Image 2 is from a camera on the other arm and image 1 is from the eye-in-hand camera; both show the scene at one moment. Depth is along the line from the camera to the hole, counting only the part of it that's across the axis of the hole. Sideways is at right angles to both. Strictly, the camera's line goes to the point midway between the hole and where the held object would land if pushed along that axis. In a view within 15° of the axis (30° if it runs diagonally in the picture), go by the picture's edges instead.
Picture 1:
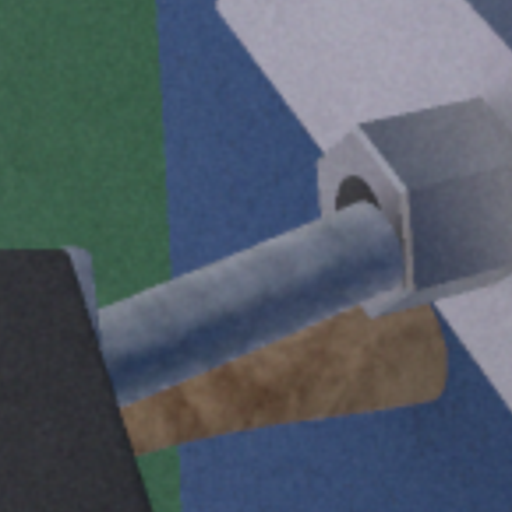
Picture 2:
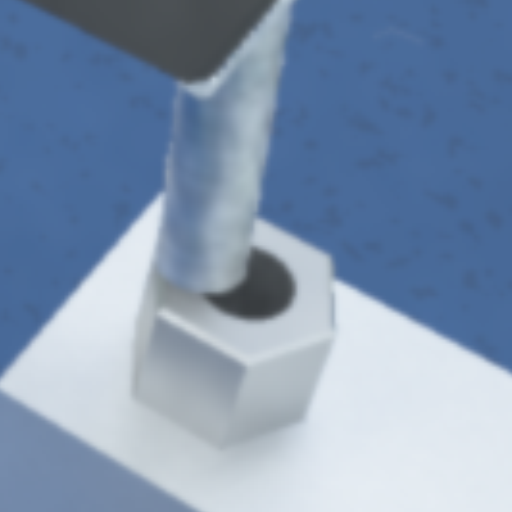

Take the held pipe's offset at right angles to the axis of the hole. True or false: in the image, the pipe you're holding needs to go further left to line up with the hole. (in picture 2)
False

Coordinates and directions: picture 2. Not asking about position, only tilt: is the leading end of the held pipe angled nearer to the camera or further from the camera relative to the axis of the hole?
nearer

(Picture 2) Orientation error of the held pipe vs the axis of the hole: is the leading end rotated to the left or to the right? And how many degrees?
right, 5°

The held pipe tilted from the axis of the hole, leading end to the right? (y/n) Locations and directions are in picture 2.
yes

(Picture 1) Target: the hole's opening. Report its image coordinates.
(360, 223)

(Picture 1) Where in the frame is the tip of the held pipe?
(375, 245)

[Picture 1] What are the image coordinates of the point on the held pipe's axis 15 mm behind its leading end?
(201, 320)

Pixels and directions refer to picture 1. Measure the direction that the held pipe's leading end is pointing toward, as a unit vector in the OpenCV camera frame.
[0.90, -0.28, 0.32]

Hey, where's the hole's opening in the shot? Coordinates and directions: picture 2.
(245, 281)

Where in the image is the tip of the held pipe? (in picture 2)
(200, 262)

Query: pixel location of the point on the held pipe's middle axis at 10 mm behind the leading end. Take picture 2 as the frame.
(215, 163)

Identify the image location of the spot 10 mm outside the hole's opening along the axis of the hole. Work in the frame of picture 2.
(272, 197)

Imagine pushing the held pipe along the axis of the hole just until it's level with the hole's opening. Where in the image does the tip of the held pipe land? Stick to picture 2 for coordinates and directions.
(198, 268)

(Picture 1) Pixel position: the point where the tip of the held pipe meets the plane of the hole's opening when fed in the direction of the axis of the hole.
(385, 243)
